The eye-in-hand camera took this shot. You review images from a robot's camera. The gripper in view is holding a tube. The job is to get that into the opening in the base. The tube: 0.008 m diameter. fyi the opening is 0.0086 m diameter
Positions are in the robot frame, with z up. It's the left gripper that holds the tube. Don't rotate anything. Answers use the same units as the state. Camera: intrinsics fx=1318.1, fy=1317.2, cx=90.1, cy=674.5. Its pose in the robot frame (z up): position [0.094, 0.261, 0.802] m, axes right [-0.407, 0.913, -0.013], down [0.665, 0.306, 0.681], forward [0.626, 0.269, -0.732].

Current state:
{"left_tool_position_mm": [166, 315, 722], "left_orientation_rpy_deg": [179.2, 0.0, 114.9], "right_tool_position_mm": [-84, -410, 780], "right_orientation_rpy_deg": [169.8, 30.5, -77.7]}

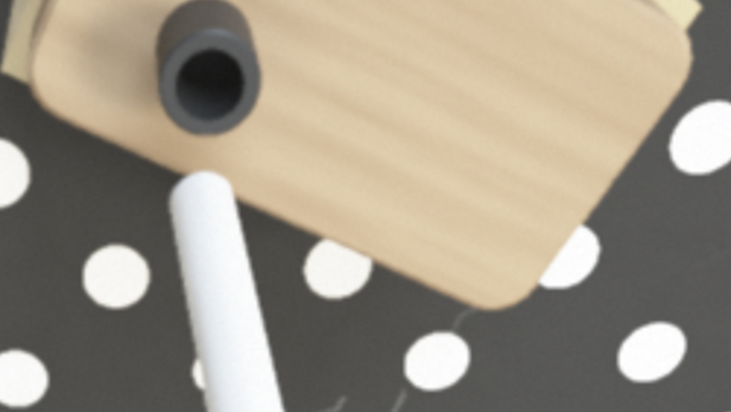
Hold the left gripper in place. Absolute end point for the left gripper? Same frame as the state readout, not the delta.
[166, 315, 722]
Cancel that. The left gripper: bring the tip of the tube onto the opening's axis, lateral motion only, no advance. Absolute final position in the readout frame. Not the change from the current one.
[153, 310, 722]
